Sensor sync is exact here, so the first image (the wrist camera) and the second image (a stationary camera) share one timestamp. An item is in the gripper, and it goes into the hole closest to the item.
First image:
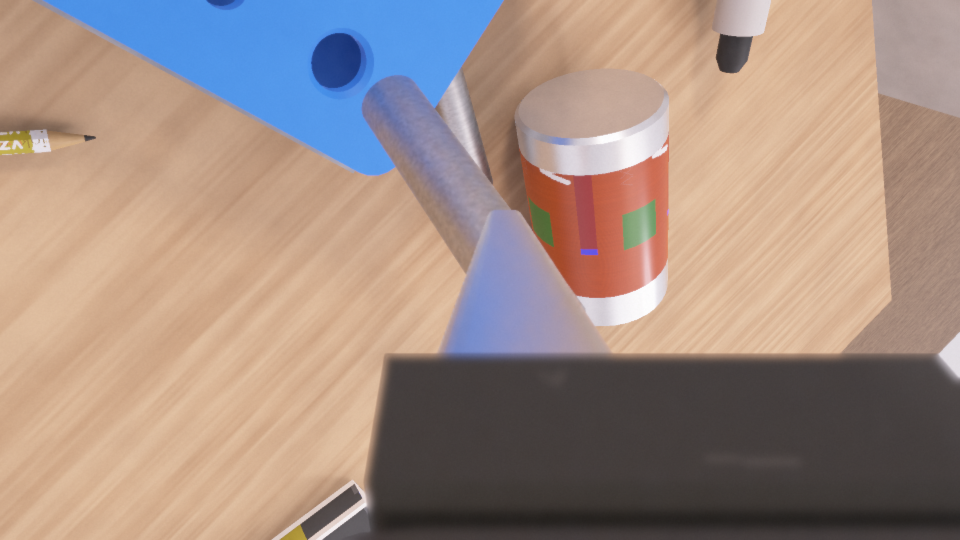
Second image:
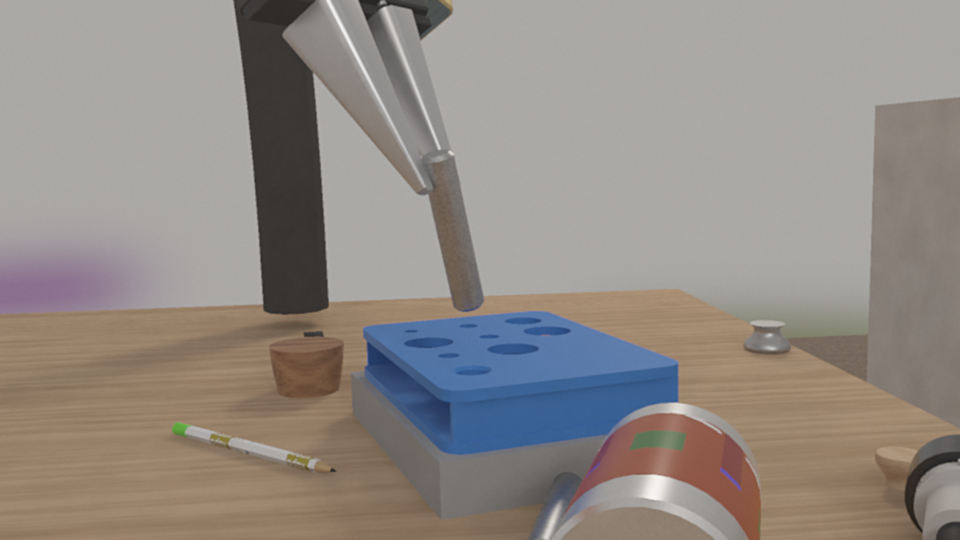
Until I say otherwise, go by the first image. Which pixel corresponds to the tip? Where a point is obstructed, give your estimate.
(387, 98)
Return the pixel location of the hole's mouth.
(341, 64)
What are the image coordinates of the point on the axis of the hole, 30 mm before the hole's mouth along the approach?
(386, 95)
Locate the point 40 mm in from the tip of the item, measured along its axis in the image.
(463, 205)
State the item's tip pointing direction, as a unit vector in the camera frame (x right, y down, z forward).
[-0.47, -0.72, 0.51]
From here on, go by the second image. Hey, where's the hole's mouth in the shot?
(472, 370)
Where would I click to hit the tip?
(469, 306)
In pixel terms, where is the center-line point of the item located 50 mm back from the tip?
(448, 209)
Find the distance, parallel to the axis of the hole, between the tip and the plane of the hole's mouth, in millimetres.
31.6 mm
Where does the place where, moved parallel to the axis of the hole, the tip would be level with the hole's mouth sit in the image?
(471, 370)
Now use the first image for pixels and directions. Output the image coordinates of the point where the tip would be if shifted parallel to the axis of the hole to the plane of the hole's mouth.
(340, 65)
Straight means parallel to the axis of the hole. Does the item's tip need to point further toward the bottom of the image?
Yes
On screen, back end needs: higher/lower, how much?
Higher, 18°
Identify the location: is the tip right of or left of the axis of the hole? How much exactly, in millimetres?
left, 0.4 mm
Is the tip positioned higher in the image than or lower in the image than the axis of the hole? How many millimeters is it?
lower, 0.1 mm
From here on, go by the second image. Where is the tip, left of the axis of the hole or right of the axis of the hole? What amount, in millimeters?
left, 0.4 mm
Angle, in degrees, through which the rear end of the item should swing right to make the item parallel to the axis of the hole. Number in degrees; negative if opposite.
+10
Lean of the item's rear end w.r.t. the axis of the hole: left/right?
left
